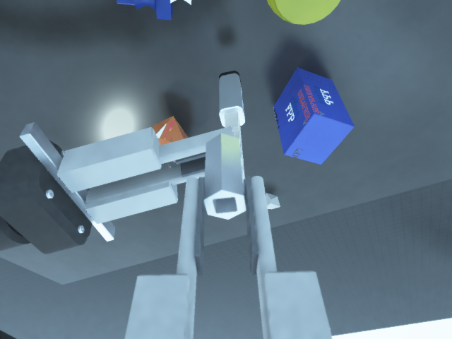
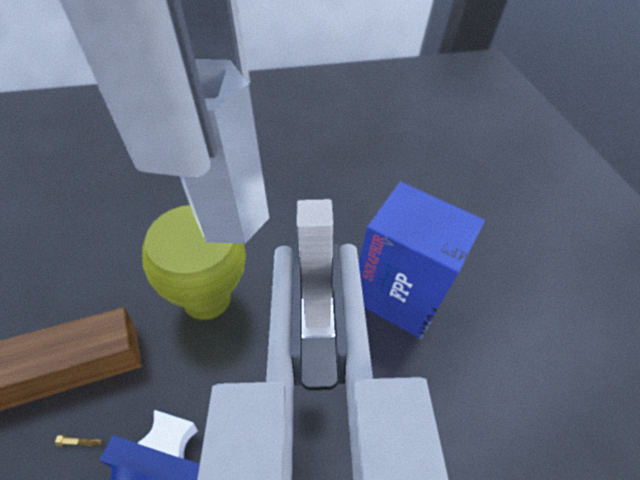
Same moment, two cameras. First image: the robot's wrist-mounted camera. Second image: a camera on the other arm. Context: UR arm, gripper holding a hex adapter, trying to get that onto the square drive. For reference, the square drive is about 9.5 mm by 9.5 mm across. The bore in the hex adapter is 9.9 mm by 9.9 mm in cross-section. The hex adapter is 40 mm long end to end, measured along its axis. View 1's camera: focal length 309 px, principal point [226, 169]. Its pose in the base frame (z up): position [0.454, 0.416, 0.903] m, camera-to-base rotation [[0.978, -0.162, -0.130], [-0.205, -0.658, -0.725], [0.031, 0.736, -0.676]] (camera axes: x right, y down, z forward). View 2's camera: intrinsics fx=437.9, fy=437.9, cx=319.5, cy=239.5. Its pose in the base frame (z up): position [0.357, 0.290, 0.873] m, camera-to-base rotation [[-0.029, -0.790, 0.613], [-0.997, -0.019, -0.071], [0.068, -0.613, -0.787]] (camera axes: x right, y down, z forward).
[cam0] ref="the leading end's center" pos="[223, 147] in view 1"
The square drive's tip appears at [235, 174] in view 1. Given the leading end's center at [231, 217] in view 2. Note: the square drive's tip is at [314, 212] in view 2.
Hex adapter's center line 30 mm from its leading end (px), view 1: [224, 189]
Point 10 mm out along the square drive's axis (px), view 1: [236, 187]
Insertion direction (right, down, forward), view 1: [-0.02, -0.68, 0.73]
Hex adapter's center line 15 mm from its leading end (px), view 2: [221, 176]
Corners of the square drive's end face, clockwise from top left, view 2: [297, 200], [331, 199], [333, 225], [297, 226]
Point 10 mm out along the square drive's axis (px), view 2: [314, 186]
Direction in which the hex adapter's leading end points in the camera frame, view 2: [0.01, 0.62, 0.79]
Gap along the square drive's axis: 1.4 mm
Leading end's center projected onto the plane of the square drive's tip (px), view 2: [232, 221]
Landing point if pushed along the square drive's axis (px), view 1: [223, 146]
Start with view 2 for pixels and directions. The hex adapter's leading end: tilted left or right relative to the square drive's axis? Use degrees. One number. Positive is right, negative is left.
0
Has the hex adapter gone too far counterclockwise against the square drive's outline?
No
